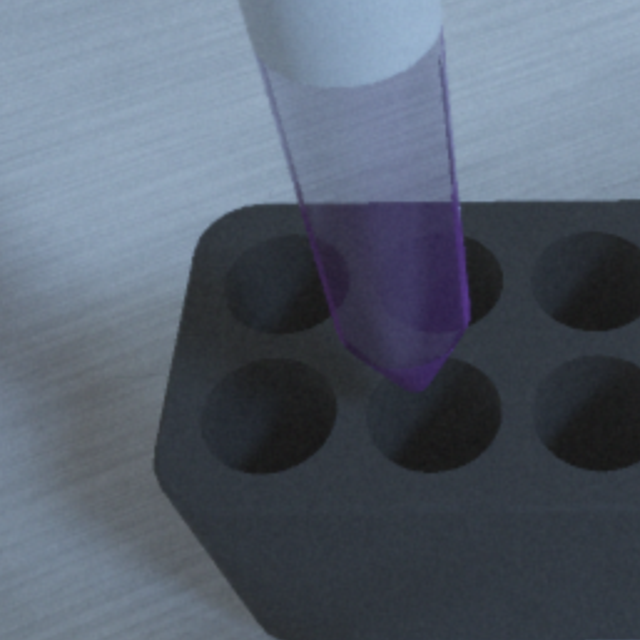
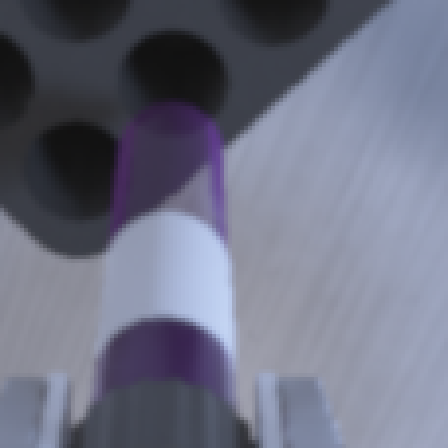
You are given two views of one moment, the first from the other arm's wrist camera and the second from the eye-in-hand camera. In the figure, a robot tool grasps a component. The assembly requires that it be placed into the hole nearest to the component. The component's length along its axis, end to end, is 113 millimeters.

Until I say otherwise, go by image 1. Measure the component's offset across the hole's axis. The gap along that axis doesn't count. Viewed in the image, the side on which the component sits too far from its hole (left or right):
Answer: Left
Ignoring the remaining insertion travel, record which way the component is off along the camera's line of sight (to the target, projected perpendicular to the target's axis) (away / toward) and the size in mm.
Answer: Toward, 1.2 mm
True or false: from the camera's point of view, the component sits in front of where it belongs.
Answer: True
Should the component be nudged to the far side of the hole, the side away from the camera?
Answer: Yes
